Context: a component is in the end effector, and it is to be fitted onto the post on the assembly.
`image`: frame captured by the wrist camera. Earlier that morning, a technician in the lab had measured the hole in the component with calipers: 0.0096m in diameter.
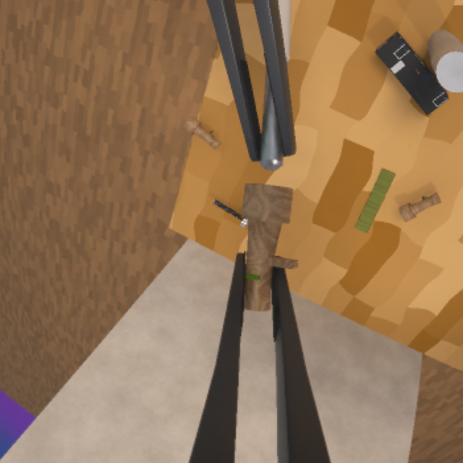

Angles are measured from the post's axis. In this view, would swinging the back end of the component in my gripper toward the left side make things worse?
Yes

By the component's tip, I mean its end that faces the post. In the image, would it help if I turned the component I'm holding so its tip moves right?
No

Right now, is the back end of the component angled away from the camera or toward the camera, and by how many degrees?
Away from the camera, 13.6 degrees

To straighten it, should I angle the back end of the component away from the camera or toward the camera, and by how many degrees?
Toward the camera, 13.6 degrees

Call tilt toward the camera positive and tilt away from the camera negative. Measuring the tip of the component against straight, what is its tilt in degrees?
+13.6°

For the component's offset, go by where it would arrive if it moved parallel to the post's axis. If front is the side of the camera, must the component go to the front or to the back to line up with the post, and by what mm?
To the front, 2.8 mm.
